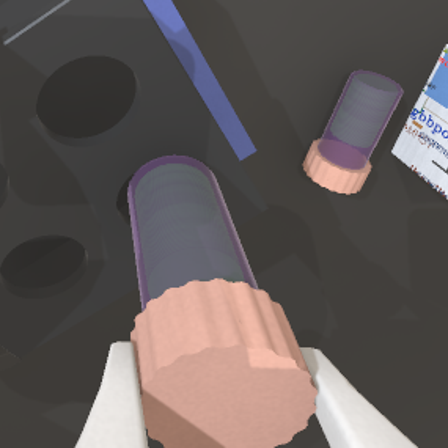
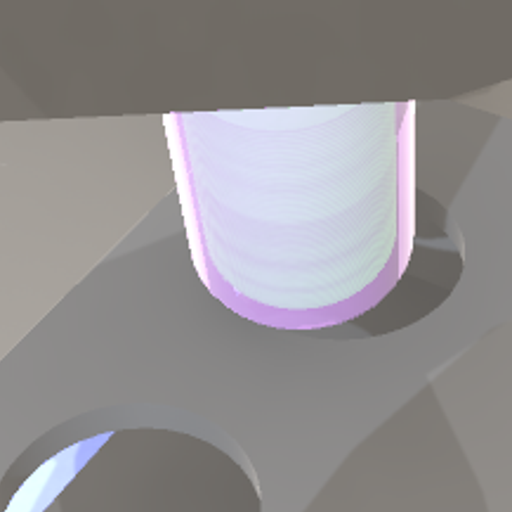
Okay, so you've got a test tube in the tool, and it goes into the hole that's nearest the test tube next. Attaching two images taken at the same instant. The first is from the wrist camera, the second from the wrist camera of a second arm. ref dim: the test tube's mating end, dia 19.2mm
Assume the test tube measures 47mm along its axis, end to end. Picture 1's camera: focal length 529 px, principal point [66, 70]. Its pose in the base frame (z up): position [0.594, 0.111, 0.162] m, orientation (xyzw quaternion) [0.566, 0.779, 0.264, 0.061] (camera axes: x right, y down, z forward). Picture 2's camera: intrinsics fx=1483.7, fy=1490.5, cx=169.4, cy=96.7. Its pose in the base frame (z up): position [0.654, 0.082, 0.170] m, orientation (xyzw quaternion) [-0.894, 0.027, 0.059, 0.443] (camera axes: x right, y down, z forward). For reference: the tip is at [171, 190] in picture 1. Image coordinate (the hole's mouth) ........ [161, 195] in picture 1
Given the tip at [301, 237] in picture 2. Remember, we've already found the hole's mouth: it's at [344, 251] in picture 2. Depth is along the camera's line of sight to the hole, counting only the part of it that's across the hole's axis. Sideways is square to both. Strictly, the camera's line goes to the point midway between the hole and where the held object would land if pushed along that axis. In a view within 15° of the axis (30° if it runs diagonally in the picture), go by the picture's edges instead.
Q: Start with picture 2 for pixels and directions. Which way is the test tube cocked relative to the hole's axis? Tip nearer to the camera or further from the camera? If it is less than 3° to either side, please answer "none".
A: Further
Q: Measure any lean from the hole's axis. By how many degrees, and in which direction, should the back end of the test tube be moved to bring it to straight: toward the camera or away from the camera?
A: 14°, away from the camera
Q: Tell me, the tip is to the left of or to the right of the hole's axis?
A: Left
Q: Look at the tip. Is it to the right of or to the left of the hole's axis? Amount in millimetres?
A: 3.6 mm left
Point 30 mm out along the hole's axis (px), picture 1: [222, 313]
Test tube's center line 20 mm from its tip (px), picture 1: [188, 258]
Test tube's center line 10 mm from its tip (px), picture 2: [294, 169]
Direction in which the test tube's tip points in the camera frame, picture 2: [0.12, 0.62, 0.78]
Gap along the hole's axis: 2.2 mm
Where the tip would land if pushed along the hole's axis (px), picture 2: [303, 255]
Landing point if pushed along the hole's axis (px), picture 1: [168, 183]
